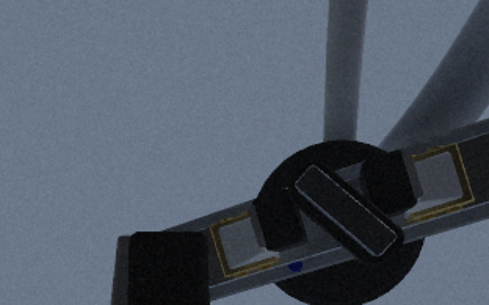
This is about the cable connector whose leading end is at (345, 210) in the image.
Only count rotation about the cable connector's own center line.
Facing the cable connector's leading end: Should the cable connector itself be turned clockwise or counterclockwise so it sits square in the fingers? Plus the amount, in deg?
30.7° clockwise

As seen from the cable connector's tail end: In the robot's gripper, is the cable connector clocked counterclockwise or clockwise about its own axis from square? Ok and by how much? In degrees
30.7° clockwise
